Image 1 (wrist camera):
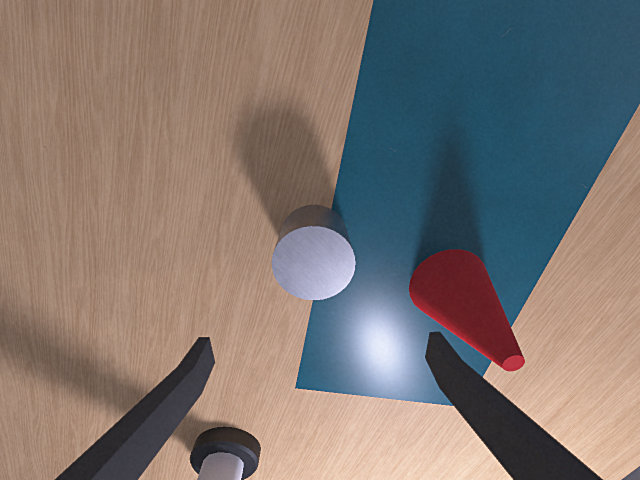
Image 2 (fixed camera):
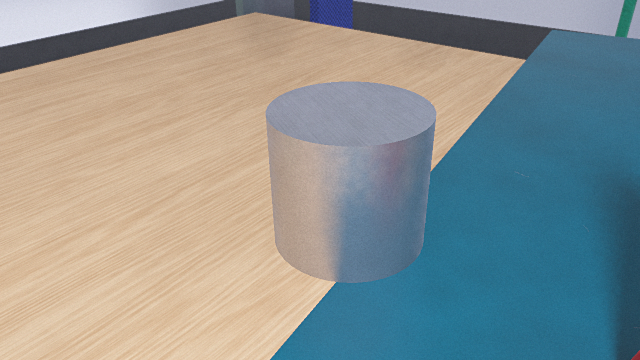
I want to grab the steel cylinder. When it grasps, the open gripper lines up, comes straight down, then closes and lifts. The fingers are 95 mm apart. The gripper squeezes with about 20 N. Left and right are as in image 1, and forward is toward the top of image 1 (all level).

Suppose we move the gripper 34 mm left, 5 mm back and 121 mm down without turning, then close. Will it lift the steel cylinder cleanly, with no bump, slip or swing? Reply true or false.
false

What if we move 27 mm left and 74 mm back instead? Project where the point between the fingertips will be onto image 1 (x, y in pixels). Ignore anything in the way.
[270, 450]

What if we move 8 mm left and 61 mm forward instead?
[298, 216]
